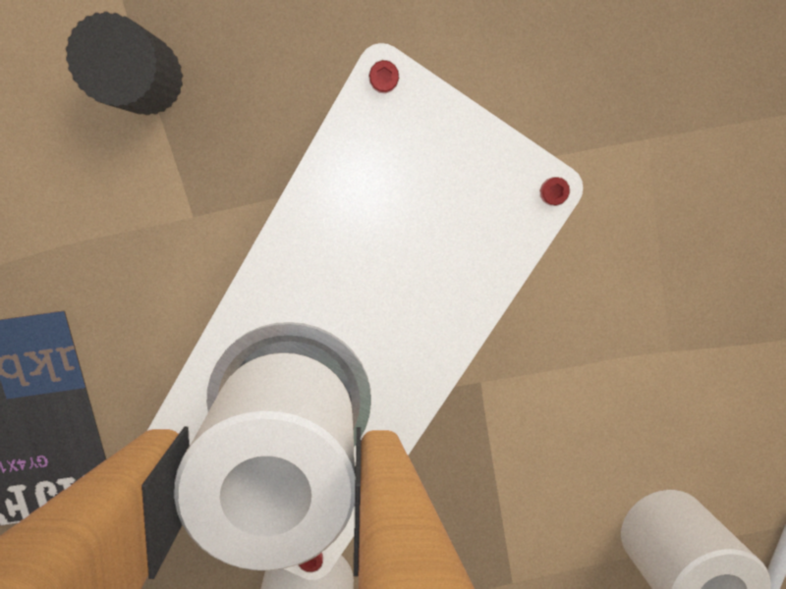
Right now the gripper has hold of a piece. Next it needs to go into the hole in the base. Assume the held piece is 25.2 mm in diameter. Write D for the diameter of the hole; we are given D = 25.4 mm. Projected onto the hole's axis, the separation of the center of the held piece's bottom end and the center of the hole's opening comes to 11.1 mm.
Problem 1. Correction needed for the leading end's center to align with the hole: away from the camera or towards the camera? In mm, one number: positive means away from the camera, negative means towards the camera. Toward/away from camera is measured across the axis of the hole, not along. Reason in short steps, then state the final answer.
Leading end at (284, 417), hole at (289, 402)
Gap along the axis ≈ 11.1 mm
Pushed straight in, it lands at (292, 393)
Its miss has a component of 9.4 px towards the camera
Scale that way ≈ 4.51 px/mm
Offset = 9.4 / 4.51 = 2.1 mm
Final answer: 2.1
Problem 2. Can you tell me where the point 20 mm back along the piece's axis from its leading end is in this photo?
(270, 477)
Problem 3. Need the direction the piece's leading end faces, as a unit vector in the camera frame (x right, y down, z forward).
[-0.10, -0.22, 0.97]
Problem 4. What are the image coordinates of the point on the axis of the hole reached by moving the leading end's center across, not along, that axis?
(281, 427)
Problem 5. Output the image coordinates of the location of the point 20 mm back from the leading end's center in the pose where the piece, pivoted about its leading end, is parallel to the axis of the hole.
(264, 477)
